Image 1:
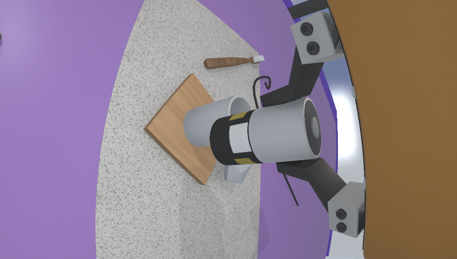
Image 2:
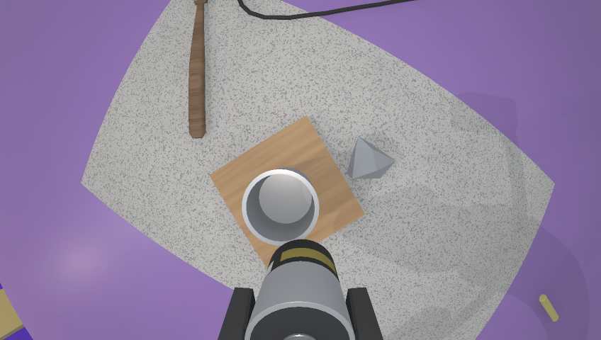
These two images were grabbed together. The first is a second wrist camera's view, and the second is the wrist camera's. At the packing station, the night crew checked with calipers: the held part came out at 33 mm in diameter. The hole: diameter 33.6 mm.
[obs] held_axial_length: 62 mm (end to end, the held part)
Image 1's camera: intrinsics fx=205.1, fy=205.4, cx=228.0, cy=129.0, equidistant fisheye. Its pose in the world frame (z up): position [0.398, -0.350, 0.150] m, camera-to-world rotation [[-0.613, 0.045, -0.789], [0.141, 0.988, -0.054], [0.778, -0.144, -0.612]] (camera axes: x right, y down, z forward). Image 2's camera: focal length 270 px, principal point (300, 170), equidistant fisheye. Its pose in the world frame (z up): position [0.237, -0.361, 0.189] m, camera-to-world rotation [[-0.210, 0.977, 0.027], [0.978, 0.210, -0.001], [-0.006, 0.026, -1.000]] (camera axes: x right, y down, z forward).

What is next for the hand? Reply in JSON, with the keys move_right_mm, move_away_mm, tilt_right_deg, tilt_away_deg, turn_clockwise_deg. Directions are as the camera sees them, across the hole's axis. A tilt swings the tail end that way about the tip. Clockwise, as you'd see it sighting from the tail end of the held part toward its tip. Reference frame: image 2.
{"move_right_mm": -14.9, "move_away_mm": -29.4, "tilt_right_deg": 0, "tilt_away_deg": -1, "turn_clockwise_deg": 0}
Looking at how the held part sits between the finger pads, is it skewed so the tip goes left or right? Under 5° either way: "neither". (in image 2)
neither
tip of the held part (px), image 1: (226, 141)
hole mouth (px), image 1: (243, 117)
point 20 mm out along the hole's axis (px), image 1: (264, 112)
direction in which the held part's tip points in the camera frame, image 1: [-0.77, 0.15, 0.62]
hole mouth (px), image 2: (280, 208)
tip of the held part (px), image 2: (301, 269)
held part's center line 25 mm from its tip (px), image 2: (301, 293)
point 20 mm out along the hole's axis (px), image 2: (276, 216)
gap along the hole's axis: 2.1 mm
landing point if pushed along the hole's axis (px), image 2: (301, 268)
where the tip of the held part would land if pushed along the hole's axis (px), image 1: (223, 141)
